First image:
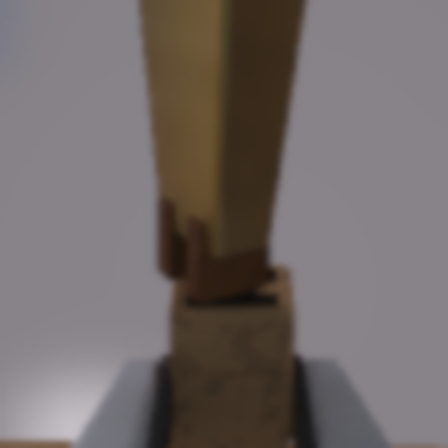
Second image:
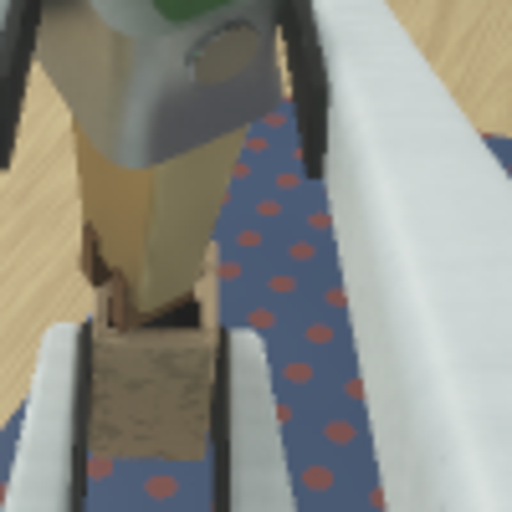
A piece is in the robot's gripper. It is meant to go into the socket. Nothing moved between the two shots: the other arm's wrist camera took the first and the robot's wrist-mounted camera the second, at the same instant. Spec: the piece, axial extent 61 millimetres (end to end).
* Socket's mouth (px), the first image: (232, 287)
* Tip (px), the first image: (212, 280)
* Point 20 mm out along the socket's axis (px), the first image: (232, 100)
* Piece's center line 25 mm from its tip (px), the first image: (217, 40)
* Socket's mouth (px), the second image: (155, 287)
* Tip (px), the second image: (136, 286)
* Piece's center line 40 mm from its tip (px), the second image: (157, 18)
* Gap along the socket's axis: 1.0 mm
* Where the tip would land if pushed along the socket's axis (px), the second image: (136, 291)
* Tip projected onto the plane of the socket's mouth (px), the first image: (212, 289)
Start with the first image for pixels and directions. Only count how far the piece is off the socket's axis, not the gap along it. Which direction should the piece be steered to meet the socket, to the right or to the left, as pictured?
It should be steered to the right.
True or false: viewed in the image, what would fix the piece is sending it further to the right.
True
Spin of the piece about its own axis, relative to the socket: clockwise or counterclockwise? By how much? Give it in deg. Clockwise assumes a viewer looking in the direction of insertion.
Counterclockwise, 31°
